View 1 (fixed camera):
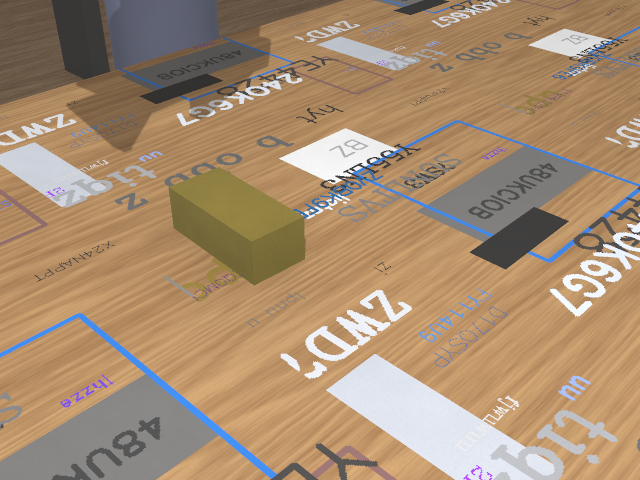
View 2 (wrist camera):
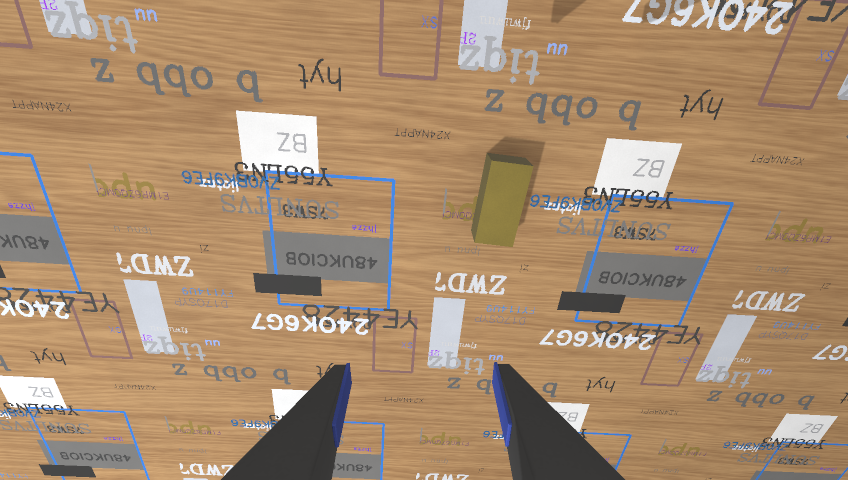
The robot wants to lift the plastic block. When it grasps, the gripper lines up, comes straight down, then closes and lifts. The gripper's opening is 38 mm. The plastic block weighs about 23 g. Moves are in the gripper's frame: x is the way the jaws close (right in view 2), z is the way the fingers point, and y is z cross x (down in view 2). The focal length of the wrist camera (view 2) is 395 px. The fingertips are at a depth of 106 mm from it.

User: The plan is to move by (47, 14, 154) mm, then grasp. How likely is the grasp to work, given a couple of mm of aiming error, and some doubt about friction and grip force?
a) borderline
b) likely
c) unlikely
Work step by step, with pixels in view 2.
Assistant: Open fingertips: (465, 210) and (525, 210)
Their height above the table: 10 mm
Way in: clear.
The fingers overlap it by 9 mm from their tips.
Width at the pads: 25 mm
Once gripped, the pads press on it about 5° from head-on.
Weight: about 23 g
Center of mass: (499, 200), 6 mm horizontally from the middle of where it's gripped
The pads can hold that.
Answer: b
